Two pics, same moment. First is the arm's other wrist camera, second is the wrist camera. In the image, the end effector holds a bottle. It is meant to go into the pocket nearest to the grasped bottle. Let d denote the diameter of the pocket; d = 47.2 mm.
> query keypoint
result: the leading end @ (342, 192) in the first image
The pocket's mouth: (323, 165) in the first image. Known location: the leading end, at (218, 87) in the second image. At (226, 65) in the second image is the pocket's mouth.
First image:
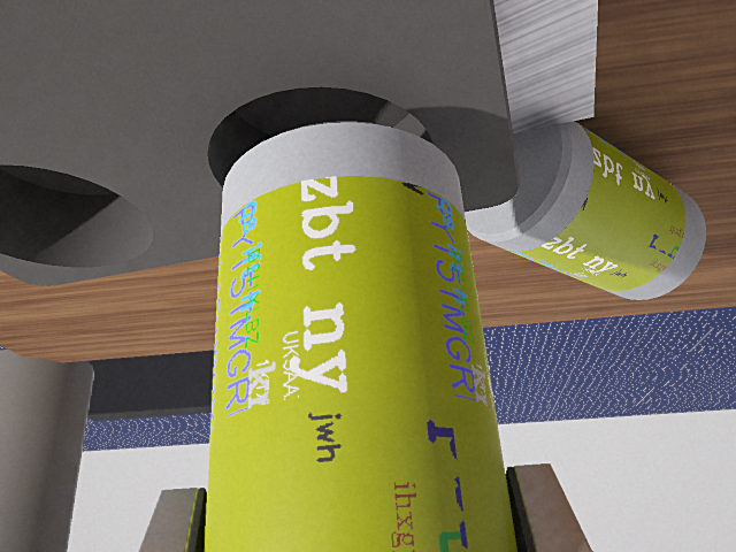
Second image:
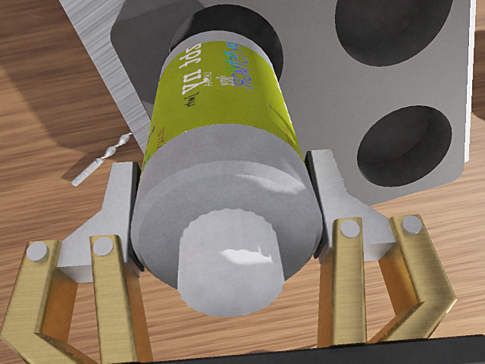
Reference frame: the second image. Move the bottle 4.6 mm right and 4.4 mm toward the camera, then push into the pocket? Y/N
Yes. It's already straight, so go ahead.
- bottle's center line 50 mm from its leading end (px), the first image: (355, 451)
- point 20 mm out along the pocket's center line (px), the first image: (323, 250)
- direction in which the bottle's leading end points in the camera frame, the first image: [-0.06, -0.89, 0.45]
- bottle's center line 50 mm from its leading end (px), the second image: (223, 160)
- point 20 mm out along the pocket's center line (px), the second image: (230, 85)
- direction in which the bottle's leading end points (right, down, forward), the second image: [-0.07, -0.62, 0.78]
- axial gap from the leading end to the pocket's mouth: 9.9 mm
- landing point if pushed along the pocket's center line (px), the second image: (216, 77)
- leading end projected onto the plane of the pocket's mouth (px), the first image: (341, 151)
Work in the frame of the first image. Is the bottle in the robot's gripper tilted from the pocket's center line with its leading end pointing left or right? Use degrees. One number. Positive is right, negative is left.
-2
